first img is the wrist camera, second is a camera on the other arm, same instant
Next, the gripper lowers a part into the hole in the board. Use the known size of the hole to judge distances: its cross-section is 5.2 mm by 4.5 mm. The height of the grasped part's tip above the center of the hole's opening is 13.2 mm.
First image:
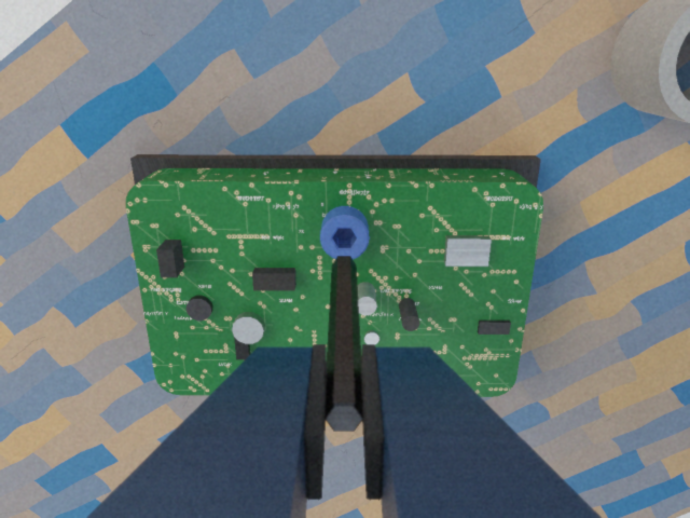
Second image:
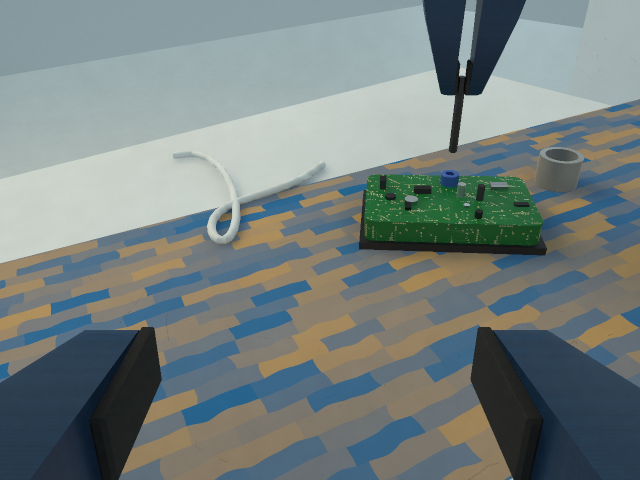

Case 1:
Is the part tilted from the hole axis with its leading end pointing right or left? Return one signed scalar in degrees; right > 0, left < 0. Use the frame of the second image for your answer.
-1
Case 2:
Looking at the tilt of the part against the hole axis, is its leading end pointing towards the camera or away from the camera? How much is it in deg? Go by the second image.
0°
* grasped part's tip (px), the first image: (344, 264)
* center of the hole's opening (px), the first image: (344, 238)
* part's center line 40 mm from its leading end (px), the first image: (344, 411)
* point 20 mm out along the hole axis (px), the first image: (343, 280)
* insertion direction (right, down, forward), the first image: [0.01, -0.39, 0.92]
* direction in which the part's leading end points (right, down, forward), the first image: [0.00, -0.39, 0.92]
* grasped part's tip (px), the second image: (452, 151)
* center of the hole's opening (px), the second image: (450, 173)
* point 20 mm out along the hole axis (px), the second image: (454, 140)
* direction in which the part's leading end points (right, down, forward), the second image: [0.03, 0.84, 0.55]
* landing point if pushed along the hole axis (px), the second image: (450, 173)
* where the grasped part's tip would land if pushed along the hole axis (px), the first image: (344, 238)
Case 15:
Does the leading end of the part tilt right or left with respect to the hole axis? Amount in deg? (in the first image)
left, 1°
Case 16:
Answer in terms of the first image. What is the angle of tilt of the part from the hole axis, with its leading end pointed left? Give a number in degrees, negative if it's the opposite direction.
+1
